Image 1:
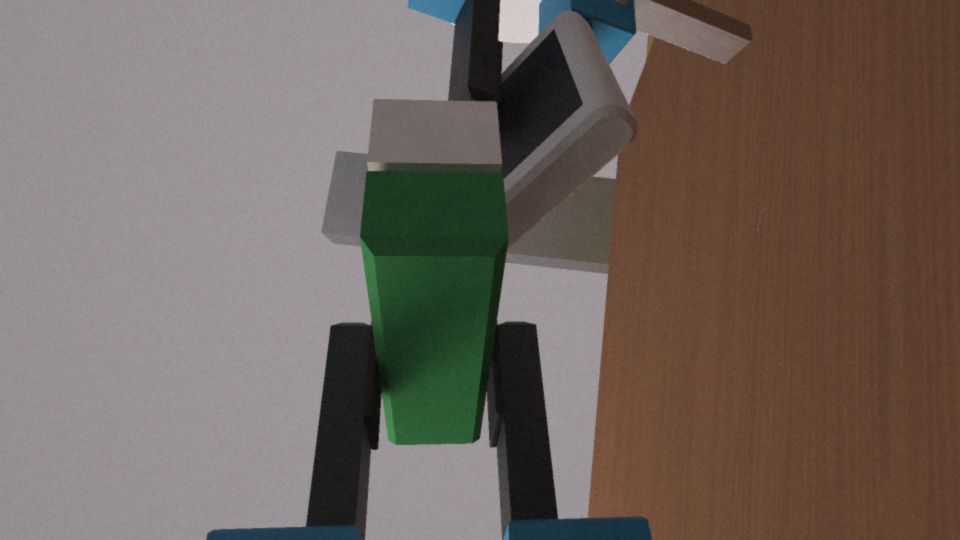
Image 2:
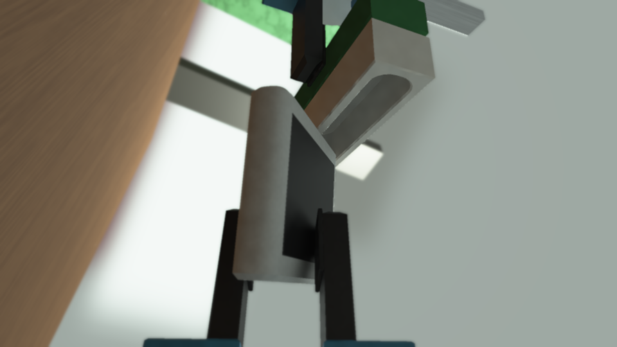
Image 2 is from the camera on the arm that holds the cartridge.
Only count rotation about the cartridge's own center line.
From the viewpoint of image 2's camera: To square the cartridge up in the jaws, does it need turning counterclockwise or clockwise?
Clockwise
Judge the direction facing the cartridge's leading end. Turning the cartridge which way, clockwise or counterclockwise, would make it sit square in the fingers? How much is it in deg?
20° counterclockwise
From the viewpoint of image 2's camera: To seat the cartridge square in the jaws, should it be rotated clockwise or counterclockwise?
Clockwise
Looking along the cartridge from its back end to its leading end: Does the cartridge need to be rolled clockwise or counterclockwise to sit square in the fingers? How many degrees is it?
20° clockwise
